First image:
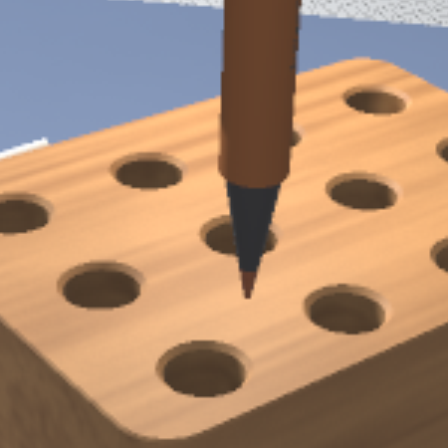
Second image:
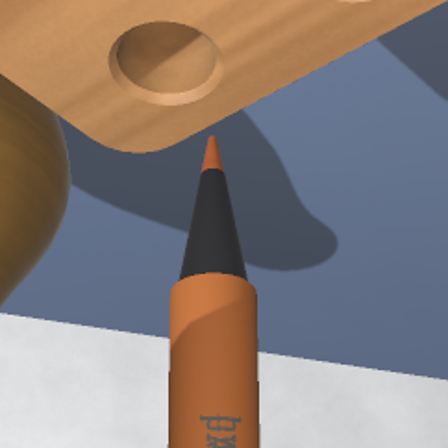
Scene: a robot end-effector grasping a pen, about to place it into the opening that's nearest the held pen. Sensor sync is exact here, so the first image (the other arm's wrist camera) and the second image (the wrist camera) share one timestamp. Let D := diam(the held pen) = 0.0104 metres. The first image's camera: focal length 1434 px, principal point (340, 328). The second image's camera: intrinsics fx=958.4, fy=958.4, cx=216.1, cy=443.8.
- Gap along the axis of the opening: 1.27 cm
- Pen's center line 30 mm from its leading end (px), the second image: (213, 353)
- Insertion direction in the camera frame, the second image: [0.01, -0.93, 0.36]

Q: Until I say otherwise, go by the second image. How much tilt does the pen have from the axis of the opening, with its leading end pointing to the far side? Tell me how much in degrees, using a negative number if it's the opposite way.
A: -1

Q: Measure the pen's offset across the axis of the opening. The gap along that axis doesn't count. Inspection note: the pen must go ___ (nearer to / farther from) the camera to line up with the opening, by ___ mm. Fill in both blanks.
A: Farther from, 1.6 mm
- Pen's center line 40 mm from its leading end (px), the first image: (259, 57)
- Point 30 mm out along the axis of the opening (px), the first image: (207, 201)
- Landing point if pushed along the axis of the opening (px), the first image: (245, 364)
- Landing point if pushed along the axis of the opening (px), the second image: (213, 58)
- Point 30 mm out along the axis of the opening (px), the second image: (159, 261)
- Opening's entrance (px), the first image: (204, 367)
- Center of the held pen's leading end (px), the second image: (212, 138)
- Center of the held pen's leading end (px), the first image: (247, 297)
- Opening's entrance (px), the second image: (166, 65)
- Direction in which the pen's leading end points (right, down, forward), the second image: [0.00, -0.94, 0.33]

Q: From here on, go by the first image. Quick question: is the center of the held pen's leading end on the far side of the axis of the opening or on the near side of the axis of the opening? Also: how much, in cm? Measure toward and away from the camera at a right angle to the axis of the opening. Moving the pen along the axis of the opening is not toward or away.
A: Far side, 0.12 cm

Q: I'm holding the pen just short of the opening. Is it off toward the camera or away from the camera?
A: It's off away from the camera.
